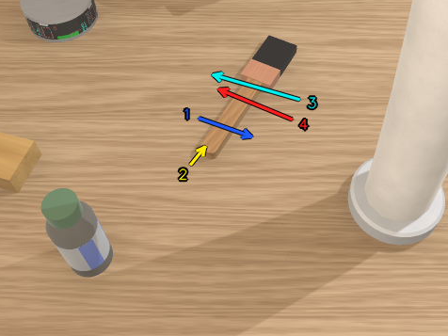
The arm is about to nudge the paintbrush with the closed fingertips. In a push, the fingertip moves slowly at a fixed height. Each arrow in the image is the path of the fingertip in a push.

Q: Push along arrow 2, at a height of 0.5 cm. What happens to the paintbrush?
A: It slides along with almost no turn.
